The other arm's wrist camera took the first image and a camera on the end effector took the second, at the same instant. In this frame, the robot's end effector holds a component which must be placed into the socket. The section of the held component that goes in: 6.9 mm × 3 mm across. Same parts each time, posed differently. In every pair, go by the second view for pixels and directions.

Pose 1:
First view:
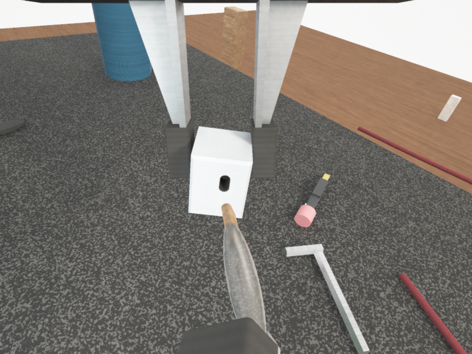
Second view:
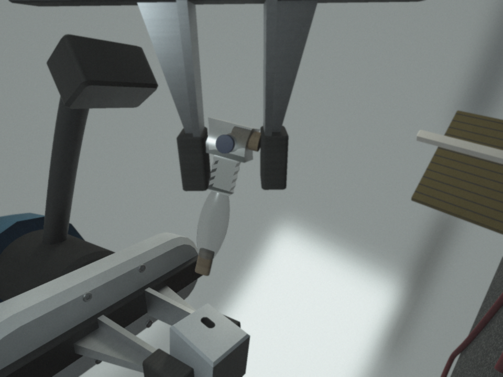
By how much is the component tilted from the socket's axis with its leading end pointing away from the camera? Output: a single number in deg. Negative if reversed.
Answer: -7
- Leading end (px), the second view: (202, 272)
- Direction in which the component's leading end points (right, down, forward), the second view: [-0.23, 0.95, 0.22]

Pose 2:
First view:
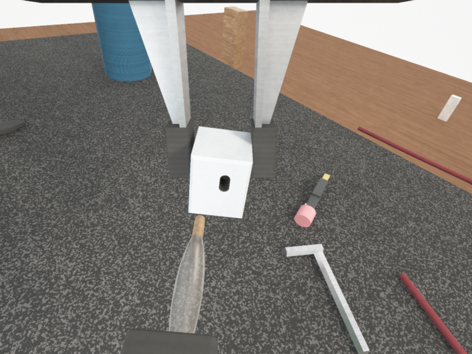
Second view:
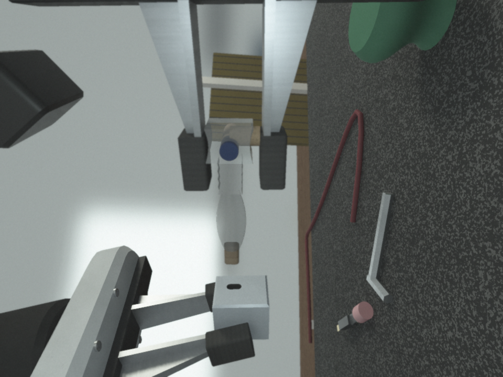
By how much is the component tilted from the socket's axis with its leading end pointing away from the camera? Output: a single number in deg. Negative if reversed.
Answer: 0
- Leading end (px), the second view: (231, 262)
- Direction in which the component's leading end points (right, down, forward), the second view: [-0.02, 0.89, 0.45]

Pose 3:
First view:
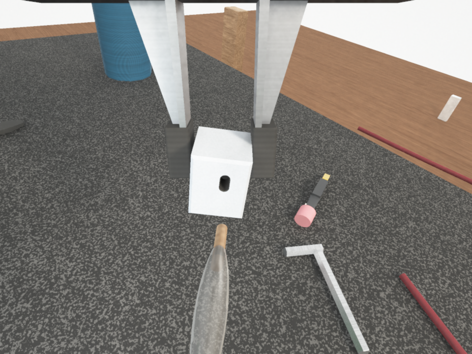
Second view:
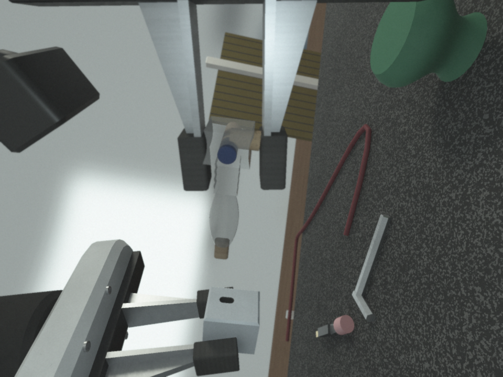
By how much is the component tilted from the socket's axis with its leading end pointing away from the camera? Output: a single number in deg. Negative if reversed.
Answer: 2
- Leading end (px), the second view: (221, 257)
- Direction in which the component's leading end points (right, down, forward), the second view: [-0.11, 0.85, 0.52]
